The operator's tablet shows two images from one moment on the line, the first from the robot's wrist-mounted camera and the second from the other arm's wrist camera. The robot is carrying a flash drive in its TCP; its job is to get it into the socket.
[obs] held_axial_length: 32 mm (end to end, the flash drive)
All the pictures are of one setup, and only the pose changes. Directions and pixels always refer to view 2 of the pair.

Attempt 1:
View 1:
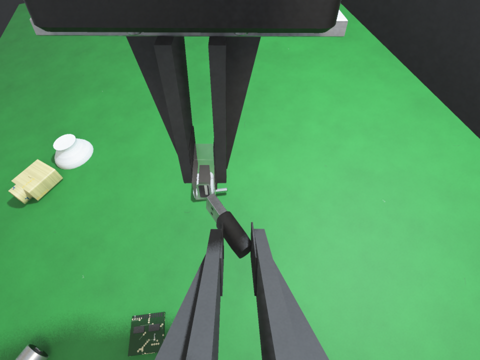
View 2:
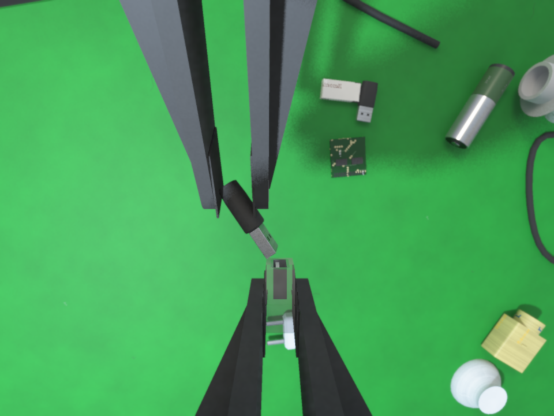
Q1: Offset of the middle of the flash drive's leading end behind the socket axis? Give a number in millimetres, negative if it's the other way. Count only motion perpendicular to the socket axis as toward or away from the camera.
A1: 2.9
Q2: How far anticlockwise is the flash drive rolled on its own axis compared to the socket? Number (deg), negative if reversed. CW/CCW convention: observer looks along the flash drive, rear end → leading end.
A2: -6
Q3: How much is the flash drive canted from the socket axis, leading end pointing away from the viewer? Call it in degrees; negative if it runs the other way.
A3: -1
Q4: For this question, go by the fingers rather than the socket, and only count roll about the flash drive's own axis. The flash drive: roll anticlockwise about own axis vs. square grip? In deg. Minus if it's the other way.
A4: -7
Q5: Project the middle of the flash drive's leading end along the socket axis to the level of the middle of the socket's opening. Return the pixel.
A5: [272, 261]

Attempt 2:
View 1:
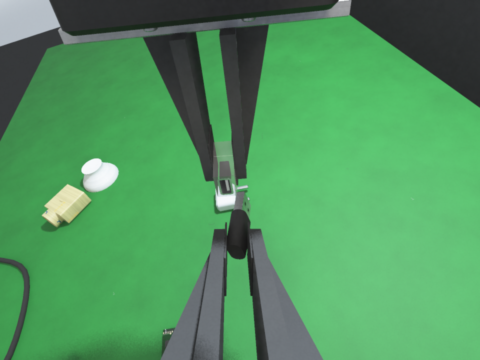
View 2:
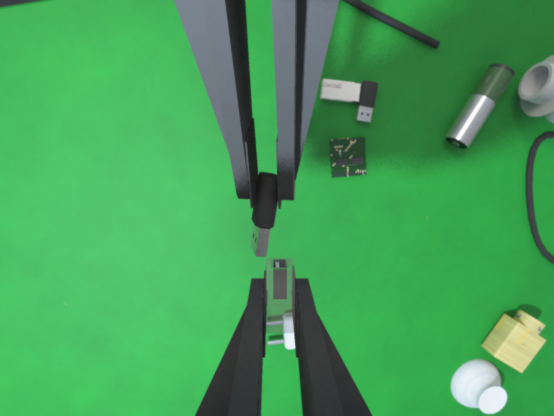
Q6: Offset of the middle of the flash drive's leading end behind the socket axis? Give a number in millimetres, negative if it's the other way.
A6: 8.3
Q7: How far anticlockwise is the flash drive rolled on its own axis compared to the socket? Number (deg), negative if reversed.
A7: 14
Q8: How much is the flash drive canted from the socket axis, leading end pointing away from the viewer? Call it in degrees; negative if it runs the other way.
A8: 8
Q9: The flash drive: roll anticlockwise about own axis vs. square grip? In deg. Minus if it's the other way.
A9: 19
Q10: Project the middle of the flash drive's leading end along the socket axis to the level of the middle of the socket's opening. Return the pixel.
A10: [258, 258]

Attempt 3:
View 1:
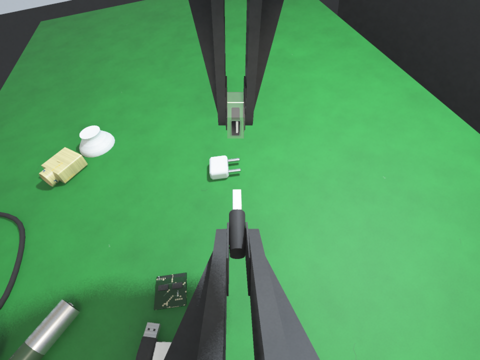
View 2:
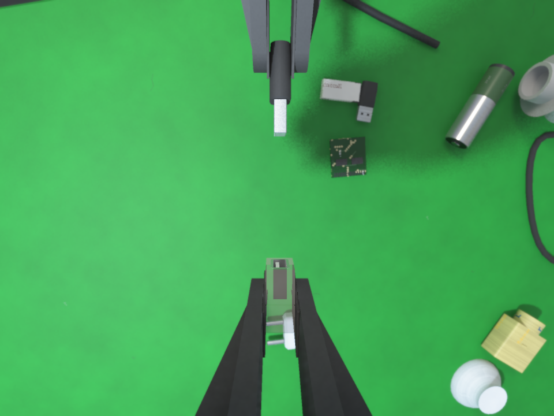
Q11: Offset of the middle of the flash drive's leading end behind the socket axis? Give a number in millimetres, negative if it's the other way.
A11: 0.0
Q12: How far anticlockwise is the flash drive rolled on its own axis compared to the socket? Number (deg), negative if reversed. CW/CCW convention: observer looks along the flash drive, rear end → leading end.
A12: 0
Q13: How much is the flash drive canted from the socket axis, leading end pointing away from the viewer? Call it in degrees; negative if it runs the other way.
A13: 0
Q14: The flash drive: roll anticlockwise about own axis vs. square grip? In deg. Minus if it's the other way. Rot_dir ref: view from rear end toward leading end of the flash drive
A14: 0
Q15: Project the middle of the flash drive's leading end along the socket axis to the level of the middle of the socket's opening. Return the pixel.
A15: [279, 263]

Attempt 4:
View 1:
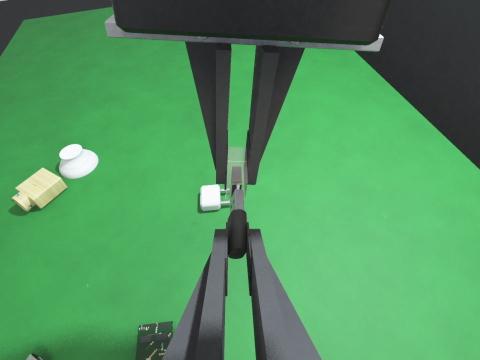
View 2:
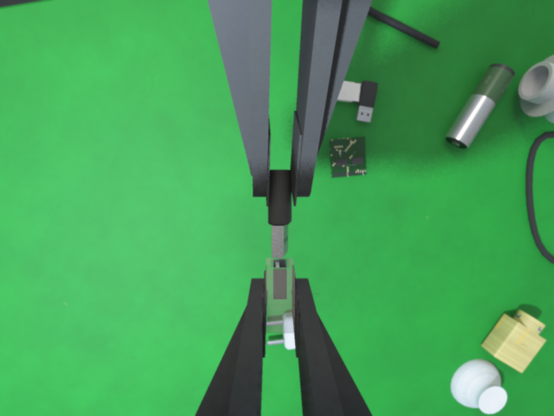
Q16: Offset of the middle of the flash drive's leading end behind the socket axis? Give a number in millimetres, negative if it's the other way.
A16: -2.2
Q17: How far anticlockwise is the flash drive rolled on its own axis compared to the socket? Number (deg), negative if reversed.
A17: -11
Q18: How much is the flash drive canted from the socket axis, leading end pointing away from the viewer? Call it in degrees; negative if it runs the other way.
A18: 0
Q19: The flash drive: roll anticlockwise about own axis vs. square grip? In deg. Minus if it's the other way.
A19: -14
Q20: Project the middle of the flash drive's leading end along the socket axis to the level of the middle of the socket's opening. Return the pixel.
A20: [280, 264]

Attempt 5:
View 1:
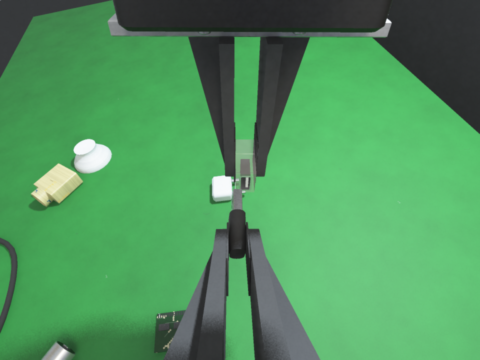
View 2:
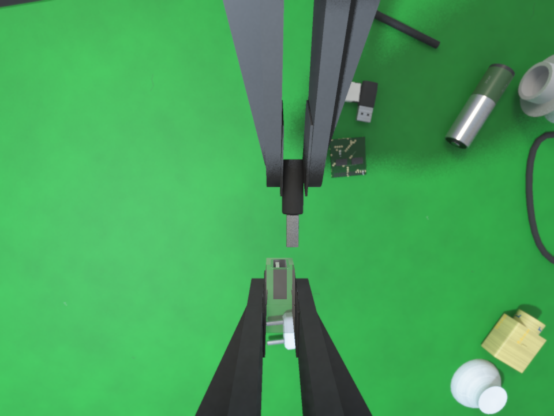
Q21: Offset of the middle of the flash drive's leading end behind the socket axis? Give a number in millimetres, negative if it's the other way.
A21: -1.4
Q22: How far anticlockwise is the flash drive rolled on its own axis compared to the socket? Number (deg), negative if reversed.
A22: -4
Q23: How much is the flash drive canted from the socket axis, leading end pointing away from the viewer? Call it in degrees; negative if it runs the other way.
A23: 0
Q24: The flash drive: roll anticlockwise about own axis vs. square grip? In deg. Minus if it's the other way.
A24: -4
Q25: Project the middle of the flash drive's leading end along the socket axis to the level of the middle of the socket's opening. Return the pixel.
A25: [292, 264]

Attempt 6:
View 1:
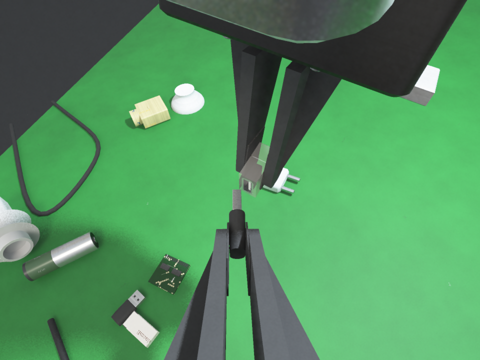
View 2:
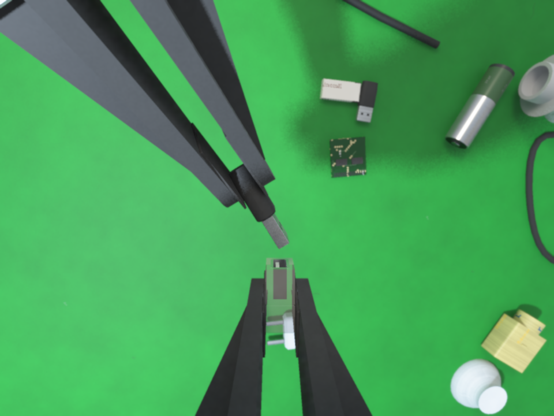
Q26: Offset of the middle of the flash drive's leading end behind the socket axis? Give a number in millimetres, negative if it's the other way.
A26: -4.4
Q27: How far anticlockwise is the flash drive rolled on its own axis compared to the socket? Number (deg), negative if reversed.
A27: 0
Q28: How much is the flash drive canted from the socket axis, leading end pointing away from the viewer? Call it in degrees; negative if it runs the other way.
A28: 9
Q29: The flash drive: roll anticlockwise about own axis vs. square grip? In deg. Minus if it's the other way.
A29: 0
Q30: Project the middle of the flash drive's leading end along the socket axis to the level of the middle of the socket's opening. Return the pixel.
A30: [283, 266]
